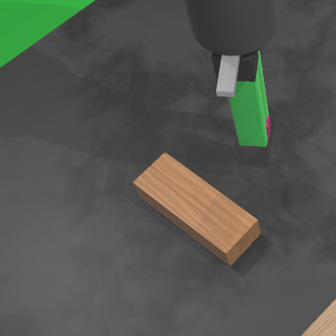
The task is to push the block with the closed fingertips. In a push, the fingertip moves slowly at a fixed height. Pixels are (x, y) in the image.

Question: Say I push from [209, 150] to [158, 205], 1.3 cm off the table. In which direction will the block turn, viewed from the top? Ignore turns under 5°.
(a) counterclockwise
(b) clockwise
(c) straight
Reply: a
